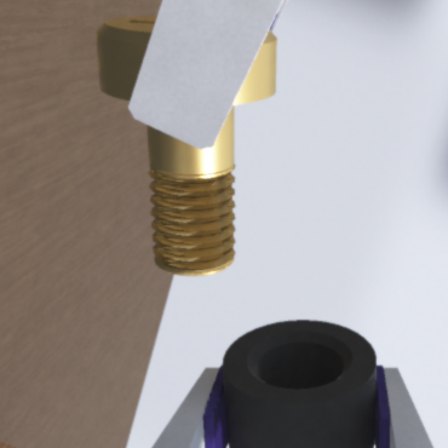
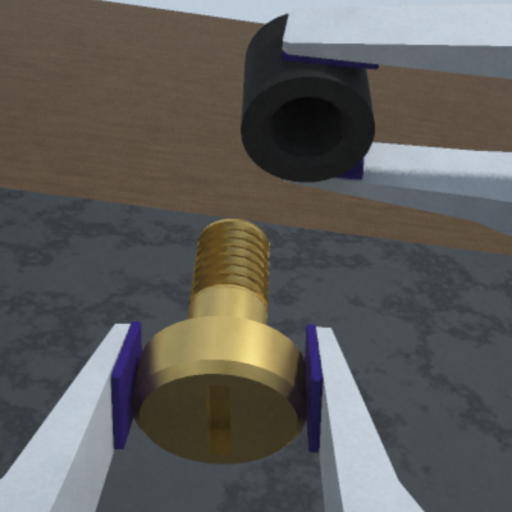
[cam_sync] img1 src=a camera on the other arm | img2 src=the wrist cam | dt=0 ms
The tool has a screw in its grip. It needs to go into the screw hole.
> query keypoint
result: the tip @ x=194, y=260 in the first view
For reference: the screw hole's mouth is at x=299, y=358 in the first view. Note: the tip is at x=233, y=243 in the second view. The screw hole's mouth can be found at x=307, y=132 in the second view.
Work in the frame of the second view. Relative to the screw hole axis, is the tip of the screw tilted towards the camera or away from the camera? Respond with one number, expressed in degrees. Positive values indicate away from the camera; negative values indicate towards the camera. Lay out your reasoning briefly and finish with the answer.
Tip at x=233, y=243
50 mm back along its center line: x=220, y=400
If it were straight, that would be at x=223, y=407
The difference has a component of 6.7 px towards the camera
At about 2.43 px/mm, that's 6.7 / 2.43 = 2.8 mm
Its rear end leans asin(2.8 / 50) = 3° that way, so its tip points away from the camera
Final answer: 3

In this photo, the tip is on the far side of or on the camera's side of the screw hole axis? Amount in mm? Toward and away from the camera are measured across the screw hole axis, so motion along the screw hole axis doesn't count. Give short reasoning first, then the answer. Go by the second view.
The second view: tip at x=233, y=243, screw hole at x=307, y=132
The first view: tip at x=194, y=260, screw hole at x=299, y=358
Let g be the gap along the axis, d the offset away from the second view's camera, and s the offset to the right in the second view
s ≈ -19.4 mm
In the second view it looks 29.0 mm out along the axis: 0.62 g + 0.78 d + 0.06 s = 29.0
In the first view it looks 24.5 mm out along the axis: 0.84 g + 0.03 d - 0.54 s = 24.5
Solving: g = 15.8 mm, d = 26.1 mm
Final answer: 26.1 mm to the far side

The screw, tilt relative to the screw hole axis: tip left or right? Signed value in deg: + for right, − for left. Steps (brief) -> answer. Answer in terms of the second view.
Tip at x=233, y=243
50 mm back along its center line: x=220, y=400
If it were straight, that would be at x=223, y=407
The difference has a component of 3.0 px left
At about 4.52 px/mm, that's 3.0 / 4.52 = 0.7 mm
Its rear end leans asin(0.7 / 50) = 1° that way, so its tip points right
Final answer: 1
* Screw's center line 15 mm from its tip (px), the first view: x=193, y=202
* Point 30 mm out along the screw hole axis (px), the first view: x=296, y=238
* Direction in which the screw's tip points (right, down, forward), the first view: [-0.06, 0.91, 0.40]
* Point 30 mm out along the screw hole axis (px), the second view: x=311, y=212
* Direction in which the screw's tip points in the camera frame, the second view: [0.01, -0.64, 0.77]
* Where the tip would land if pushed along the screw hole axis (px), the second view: x=236, y=203
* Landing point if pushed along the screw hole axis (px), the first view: x=200, y=316
